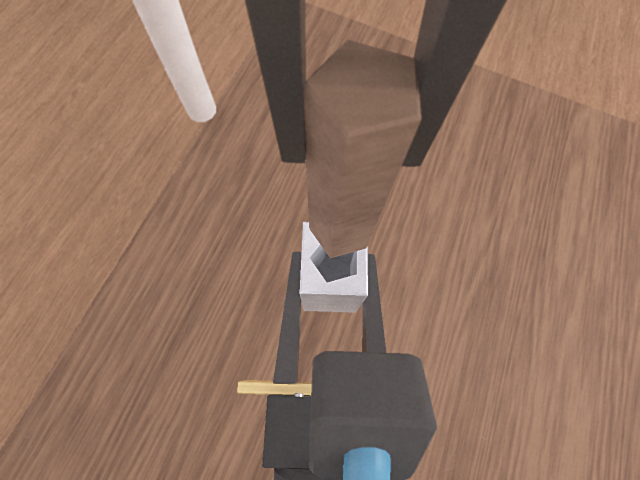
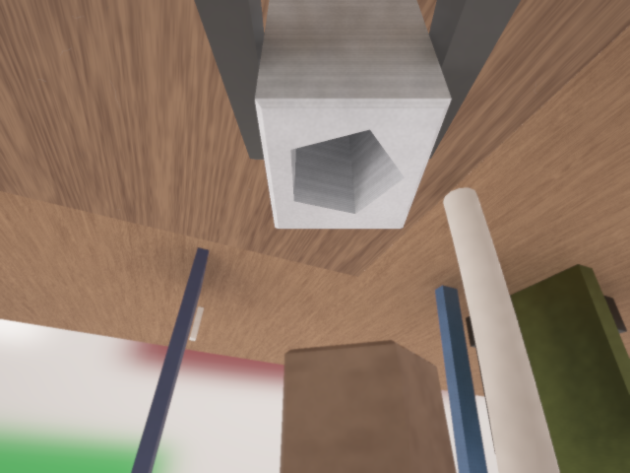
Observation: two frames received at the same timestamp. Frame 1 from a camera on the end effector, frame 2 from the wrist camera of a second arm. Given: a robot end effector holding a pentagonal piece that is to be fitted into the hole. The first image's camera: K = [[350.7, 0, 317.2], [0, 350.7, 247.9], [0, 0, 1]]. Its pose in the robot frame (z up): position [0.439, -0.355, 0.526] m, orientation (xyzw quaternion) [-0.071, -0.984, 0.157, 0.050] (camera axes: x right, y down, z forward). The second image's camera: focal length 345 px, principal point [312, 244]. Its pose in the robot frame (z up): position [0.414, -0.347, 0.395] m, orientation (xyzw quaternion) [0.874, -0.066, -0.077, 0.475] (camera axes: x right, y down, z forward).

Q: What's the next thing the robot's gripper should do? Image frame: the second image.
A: It's lined up and straight, so slide it straight in.
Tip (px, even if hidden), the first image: [340, 230]
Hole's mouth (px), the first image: [335, 258]
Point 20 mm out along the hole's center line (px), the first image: [337, 247]
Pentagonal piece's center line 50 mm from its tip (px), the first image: [350, 173]
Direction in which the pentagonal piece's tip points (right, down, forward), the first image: [0.00, 0.32, 0.95]
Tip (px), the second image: [354, 361]
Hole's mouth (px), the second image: [342, 177]
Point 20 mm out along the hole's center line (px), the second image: [347, 248]
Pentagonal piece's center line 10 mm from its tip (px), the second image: [358, 426]
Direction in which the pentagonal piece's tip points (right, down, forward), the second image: [0.00, -0.84, 0.54]
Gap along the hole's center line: 43.3 mm
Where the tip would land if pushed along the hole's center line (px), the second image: [342, 177]
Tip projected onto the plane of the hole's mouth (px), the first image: [335, 258]
